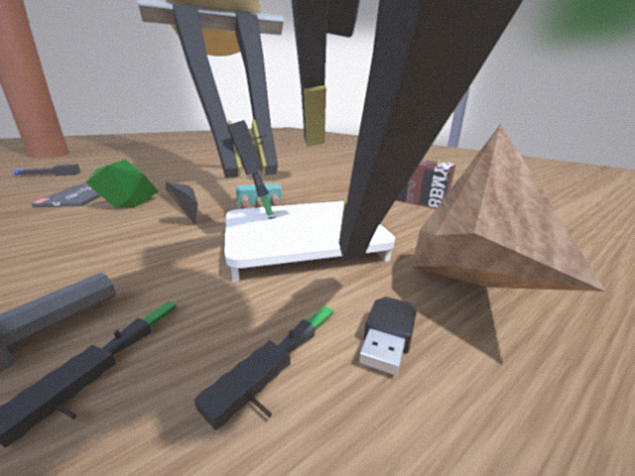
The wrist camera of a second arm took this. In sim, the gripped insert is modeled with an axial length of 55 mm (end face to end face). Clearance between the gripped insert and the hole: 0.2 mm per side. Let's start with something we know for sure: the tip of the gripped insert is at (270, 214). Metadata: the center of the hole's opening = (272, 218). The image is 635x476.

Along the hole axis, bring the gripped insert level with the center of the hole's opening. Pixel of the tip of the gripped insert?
(270, 217)

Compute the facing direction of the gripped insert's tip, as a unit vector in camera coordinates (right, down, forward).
[0.26, 0.85, 0.46]

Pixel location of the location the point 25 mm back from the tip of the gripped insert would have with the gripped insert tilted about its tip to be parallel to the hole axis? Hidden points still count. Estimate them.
(268, 174)

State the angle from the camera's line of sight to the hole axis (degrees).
69

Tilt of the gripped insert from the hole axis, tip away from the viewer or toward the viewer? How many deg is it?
1° away

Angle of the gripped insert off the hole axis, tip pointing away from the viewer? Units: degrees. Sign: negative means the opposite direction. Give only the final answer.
+1

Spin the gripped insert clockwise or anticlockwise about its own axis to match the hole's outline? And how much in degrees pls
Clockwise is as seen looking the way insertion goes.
Can't tell exactly from this view: somewhere between 70° clockwise and 6° clockwise. I'd look again from closer, or from another side.
